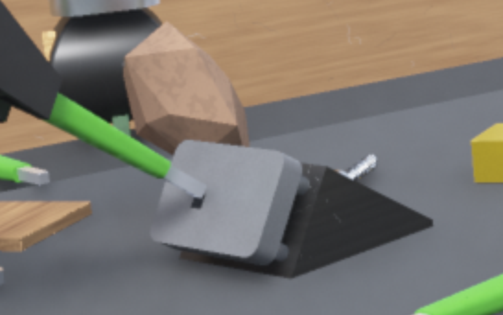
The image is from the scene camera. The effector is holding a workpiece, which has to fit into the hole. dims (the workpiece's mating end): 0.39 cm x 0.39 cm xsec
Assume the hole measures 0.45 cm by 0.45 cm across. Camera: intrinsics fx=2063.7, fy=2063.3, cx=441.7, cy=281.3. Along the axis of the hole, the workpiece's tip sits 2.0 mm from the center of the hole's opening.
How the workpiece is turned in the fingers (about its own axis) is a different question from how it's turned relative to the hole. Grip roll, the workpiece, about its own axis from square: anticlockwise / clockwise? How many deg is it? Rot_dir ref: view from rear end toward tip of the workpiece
Can't tell exactly from this view: probably between 26.0 degrees clockwise and 22.0 degrees anticlockwise. I'd look again from closer, or from another side.
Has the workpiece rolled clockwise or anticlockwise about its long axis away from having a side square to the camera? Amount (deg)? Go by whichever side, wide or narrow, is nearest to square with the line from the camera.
Unclear from this view: probably between 34.0 degrees clockwise and 14.0 degrees anticlockwise. A closer look or another angle would help.
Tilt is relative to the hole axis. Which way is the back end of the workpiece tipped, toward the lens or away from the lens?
Away from the lens
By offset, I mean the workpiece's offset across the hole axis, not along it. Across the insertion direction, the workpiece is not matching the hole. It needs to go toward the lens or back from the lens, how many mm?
Back from the lens, 1.7 mm.
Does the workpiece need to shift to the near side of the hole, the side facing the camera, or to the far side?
far
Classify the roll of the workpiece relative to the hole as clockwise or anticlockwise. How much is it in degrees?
Can't tell exactly from this view: probably between 12.0 degrees clockwise and 36.0 degrees anticlockwise. I'd look again from closer, or from another side.
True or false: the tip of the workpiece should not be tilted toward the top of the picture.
False
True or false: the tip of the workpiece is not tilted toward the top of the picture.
True
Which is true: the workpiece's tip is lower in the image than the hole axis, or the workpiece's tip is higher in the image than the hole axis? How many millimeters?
higher, 2.8 mm
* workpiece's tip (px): [200, 191]
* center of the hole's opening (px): [198, 201]
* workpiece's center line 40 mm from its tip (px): [88, 128]
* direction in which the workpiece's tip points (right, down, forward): [0.68, 0.40, 0.61]
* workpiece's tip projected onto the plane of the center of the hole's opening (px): [205, 193]
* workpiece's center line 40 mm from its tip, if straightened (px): [96, 143]
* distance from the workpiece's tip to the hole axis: 3.3 mm
